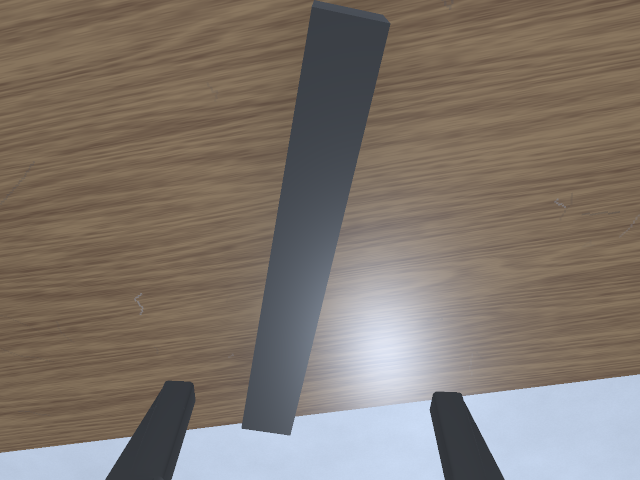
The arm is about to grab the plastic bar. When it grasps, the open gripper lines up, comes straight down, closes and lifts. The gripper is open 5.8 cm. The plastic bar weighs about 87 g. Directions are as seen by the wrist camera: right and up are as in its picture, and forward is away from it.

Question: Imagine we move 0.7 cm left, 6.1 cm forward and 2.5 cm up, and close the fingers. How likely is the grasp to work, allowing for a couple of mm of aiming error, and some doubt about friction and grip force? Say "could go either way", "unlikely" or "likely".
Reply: could go either way

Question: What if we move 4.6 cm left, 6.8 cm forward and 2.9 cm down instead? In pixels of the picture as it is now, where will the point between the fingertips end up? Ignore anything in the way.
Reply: (194, 415)

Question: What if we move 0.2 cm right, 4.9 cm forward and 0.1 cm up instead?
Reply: (319, 349)

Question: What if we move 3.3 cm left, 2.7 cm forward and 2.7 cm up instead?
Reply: (204, 276)
